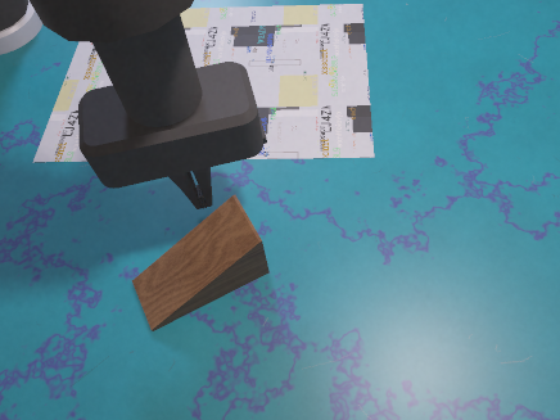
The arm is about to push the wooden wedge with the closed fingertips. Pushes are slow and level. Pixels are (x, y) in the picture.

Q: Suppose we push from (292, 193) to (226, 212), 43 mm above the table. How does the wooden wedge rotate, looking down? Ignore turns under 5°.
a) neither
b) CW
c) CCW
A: c

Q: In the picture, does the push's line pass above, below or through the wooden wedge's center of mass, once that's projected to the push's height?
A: Above it

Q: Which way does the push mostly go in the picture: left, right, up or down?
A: left
